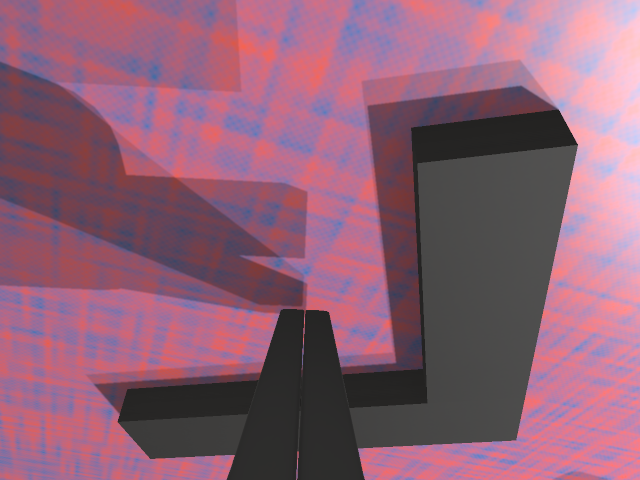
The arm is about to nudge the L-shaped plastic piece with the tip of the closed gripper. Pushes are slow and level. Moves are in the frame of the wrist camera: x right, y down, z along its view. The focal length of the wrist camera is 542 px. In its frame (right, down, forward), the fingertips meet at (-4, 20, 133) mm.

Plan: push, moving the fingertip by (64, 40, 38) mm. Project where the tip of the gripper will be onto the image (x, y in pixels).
(509, 429)

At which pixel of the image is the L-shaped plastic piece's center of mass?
(374, 371)

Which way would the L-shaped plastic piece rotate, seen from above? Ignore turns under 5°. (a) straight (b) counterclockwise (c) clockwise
c
